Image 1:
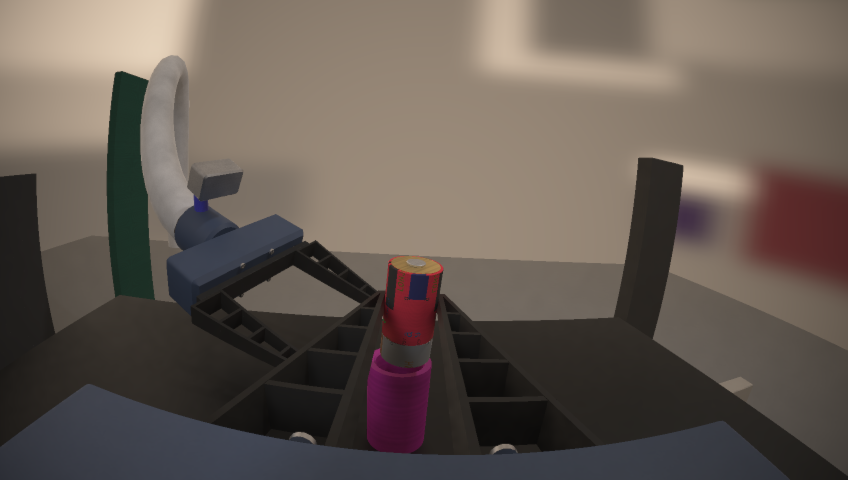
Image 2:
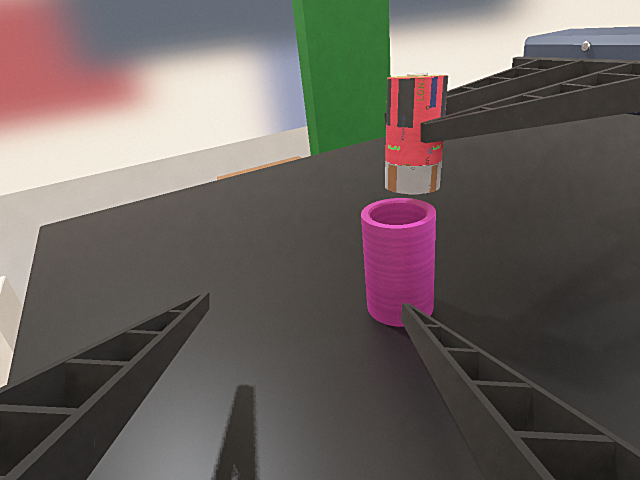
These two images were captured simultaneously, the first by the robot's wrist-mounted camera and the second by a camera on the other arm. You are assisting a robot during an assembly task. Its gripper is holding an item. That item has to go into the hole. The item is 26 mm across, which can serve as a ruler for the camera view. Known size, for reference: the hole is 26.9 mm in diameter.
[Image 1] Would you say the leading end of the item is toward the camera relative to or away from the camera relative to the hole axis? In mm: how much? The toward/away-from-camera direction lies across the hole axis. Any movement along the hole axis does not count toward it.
toward, 10 mm
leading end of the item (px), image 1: (404, 353)
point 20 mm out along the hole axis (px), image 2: (396, 172)
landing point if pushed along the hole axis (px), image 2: (411, 205)
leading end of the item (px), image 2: (411, 187)
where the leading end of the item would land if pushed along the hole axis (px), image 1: (403, 369)
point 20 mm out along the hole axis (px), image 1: (401, 328)

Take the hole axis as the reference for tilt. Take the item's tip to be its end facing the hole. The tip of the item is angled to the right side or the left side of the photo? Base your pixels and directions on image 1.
It is angled to the left side.

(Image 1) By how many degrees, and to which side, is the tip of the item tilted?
2° to the left
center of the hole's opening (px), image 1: (399, 360)
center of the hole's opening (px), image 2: (397, 212)

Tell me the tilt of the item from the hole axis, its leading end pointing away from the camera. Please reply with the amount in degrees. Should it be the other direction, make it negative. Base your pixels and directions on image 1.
5
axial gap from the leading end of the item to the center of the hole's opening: 10 mm
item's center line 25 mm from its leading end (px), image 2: (414, 134)
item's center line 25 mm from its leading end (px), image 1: (410, 311)
